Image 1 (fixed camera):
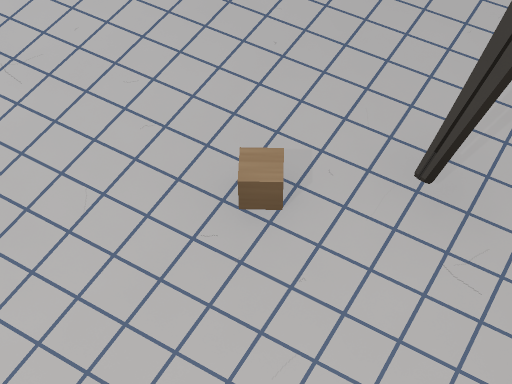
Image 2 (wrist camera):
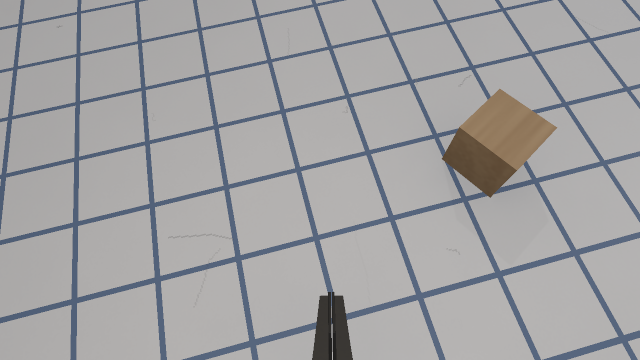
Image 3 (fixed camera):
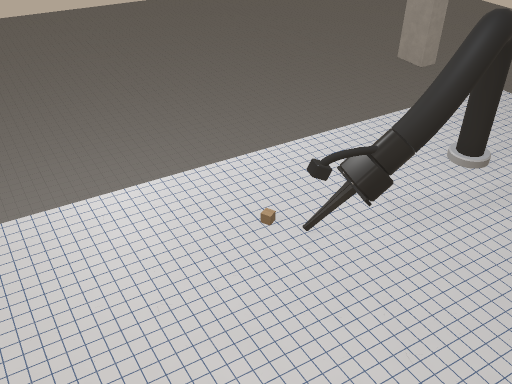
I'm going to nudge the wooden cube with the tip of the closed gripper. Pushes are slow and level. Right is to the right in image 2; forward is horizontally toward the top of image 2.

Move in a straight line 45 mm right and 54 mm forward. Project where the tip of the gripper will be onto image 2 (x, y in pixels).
[468, 135]

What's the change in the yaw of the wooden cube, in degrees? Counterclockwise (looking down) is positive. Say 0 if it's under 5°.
-30

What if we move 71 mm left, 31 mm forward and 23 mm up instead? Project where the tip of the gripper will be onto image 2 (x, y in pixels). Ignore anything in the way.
[51, 171]

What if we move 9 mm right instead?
[364, 308]

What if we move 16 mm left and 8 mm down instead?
[276, 313]

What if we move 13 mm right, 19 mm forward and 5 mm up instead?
[376, 235]
